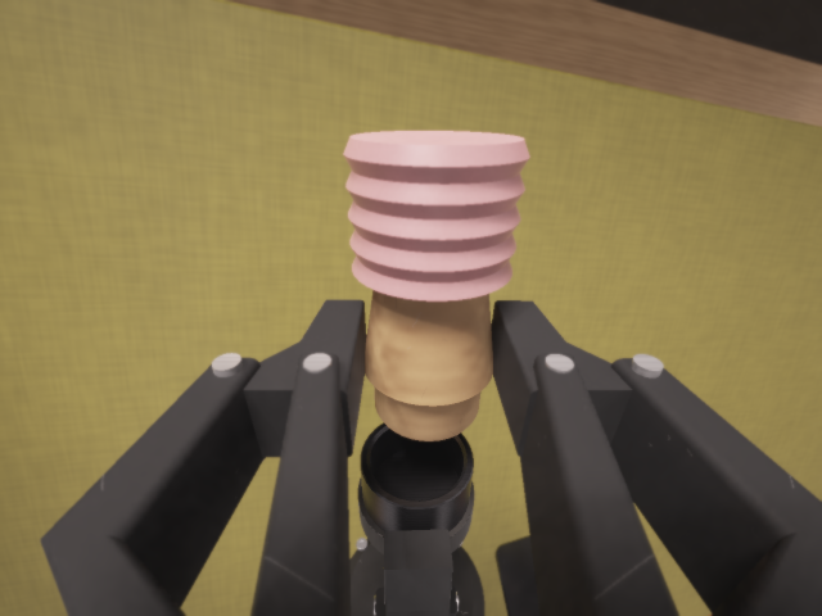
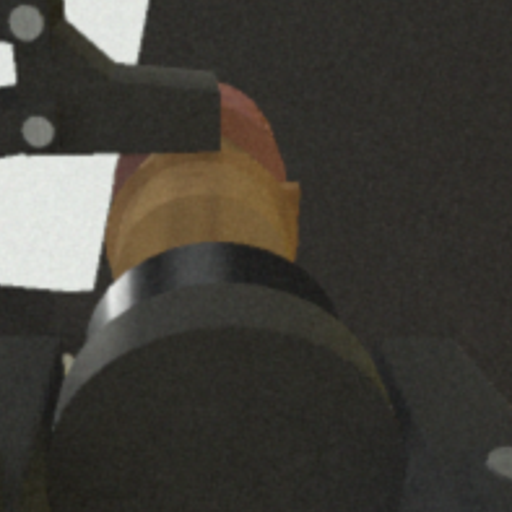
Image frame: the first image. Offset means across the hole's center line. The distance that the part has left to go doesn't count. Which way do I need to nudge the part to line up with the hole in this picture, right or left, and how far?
Left, 2.2 mm
